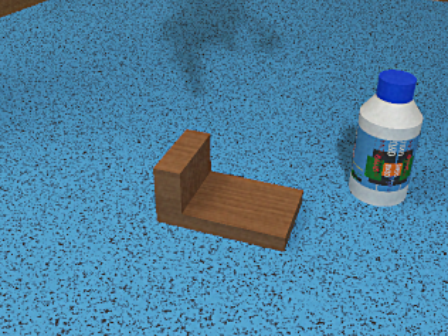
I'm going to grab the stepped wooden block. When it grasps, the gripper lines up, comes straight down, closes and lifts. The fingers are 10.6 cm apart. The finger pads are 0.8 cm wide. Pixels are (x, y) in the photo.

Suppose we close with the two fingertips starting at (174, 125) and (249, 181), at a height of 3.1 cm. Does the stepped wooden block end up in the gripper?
No
